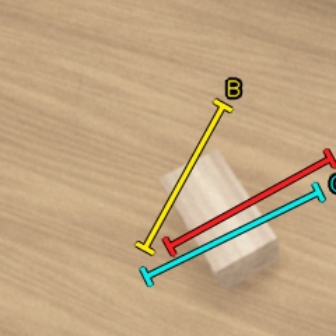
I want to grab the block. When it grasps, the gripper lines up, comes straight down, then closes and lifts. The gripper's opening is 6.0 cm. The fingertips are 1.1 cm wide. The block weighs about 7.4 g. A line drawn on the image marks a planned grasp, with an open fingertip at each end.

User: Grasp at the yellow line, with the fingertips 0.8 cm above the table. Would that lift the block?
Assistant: No.
